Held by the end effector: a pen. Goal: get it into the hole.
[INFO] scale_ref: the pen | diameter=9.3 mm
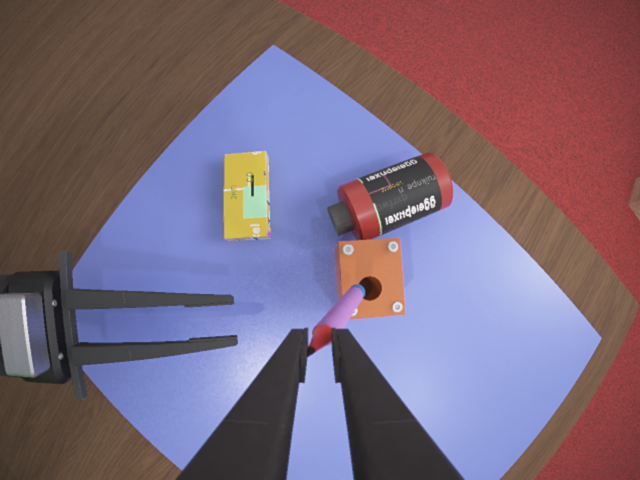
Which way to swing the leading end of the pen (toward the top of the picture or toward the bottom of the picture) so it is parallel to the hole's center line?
Down
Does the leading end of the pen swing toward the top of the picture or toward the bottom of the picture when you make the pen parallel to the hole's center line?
Down
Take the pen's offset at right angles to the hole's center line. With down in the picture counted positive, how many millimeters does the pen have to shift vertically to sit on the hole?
-1 mm
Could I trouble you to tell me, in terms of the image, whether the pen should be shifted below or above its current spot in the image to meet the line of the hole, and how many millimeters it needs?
Above, 1 mm
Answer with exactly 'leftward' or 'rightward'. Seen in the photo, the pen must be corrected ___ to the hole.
rightward
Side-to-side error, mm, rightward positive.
-10 mm
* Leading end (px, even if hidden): (357, 291)
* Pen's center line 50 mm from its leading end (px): (336, 319)
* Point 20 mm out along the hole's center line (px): (375, 289)
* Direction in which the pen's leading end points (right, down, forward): [0.28, -0.09, 0.96]
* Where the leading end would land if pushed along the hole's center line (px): (354, 290)
